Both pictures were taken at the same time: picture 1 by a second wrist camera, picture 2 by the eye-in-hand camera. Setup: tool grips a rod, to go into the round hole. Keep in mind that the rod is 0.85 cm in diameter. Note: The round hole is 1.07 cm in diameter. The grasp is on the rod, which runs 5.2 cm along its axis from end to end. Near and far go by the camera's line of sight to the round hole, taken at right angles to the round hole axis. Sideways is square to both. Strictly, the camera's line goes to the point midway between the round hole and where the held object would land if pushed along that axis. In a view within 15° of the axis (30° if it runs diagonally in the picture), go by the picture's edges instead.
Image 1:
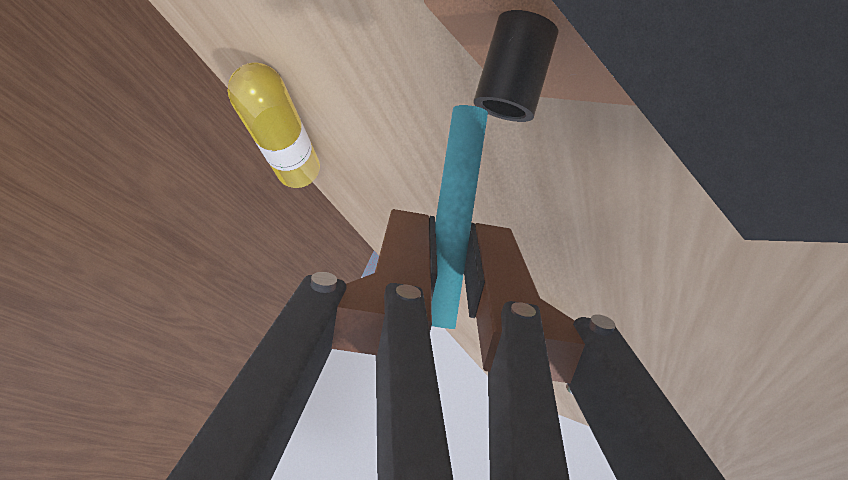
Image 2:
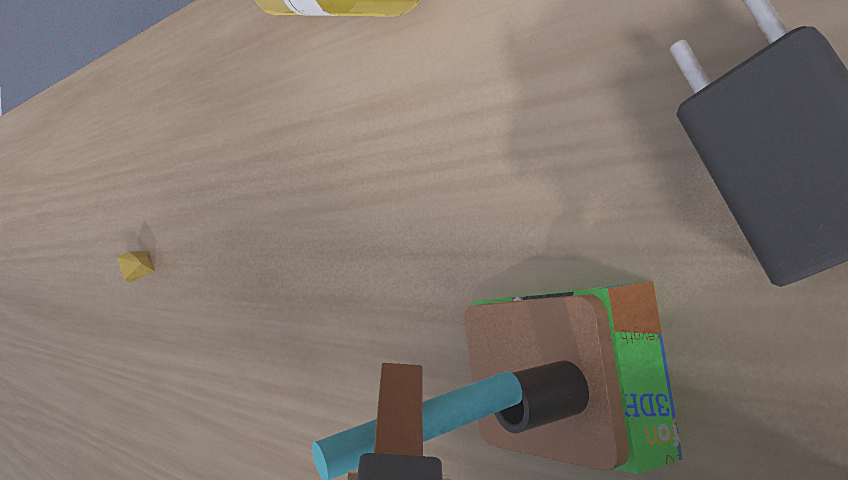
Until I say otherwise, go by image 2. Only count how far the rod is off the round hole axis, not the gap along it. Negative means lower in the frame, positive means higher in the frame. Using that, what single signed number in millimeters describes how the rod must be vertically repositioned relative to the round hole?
-3.9 mm
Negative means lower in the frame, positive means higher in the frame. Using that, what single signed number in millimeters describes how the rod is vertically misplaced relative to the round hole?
+3.9 mm
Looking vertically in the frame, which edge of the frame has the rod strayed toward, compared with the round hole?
The top edge
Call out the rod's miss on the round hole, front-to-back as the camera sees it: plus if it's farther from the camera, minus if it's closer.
-7.0 mm
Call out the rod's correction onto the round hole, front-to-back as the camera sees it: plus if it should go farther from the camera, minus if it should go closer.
+7.0 mm
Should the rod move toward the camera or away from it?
away
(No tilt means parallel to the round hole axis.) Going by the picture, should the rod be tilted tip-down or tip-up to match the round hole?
tip-down
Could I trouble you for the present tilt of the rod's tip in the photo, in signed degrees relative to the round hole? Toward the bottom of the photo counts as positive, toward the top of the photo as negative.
-5°
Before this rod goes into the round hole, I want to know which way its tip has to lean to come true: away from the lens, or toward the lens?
Away from the lens
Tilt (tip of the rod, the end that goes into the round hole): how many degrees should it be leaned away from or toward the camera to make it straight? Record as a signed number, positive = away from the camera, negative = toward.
6°
